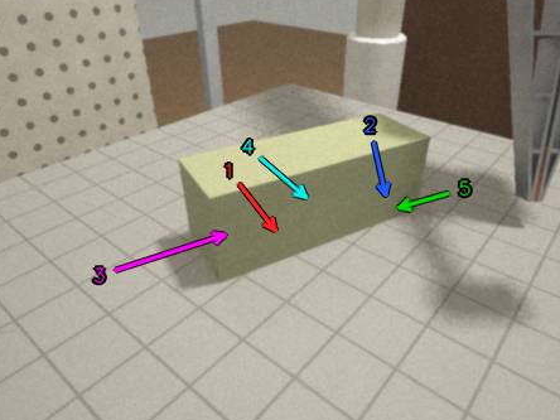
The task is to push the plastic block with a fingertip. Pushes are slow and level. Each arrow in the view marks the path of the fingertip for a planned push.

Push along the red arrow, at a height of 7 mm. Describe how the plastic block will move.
It slides, and turns counterclockwise by about 25° (seen from above).
